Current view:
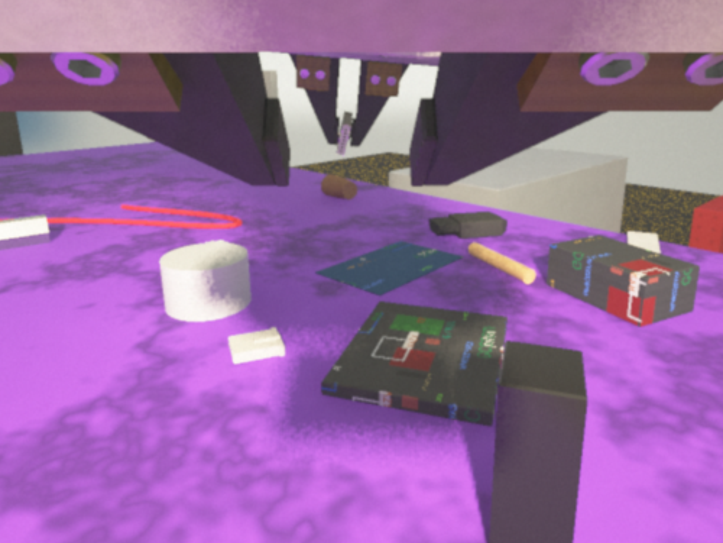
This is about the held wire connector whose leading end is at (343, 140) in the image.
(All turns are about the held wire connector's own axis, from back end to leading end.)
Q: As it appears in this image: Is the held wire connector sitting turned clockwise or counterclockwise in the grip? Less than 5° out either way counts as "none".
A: clockwise
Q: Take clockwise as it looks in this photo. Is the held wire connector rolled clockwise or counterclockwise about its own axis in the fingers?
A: clockwise
